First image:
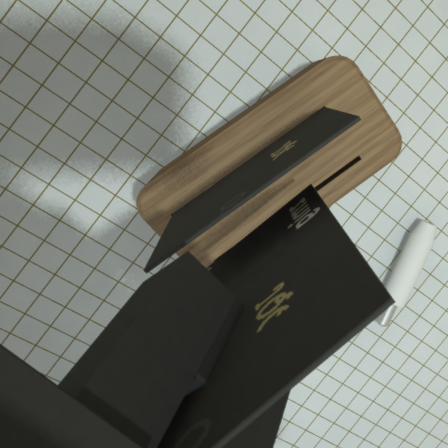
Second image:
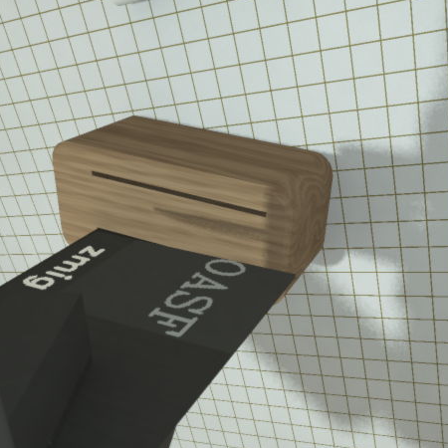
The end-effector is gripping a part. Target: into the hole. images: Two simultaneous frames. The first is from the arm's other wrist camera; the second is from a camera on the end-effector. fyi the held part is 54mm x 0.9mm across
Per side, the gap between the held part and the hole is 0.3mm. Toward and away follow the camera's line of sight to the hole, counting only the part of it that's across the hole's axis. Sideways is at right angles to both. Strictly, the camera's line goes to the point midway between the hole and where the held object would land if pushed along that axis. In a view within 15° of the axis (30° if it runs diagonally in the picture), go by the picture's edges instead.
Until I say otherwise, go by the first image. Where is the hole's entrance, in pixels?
(288, 209)
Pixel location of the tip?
(232, 248)
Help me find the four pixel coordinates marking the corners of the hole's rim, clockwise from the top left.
(215, 259), (356, 156), (359, 160), (218, 262)
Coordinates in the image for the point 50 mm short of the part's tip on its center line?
(229, 324)
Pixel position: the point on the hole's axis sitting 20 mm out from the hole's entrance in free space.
(294, 224)
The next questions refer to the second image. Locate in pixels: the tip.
(191, 252)
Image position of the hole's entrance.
(174, 192)
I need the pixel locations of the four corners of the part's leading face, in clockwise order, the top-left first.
(102, 231), (290, 272), (289, 275), (102, 235)
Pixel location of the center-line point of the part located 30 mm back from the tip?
(116, 313)
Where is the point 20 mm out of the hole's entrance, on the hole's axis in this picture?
(132, 219)
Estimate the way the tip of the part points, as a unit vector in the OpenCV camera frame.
[0.38, -0.47, 0.80]
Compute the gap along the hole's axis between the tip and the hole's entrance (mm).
20.5 mm
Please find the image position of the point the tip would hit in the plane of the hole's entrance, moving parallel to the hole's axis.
(228, 221)
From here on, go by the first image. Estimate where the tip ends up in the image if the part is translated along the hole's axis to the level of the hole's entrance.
(233, 229)
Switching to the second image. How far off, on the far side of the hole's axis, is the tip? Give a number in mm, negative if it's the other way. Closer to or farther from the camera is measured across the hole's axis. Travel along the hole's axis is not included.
-9.2
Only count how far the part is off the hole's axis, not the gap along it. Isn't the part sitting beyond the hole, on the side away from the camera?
No
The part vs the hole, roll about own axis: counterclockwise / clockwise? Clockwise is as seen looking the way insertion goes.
Counterclockwise
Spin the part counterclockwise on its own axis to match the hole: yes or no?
No
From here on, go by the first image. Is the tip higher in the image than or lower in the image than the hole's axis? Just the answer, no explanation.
Lower
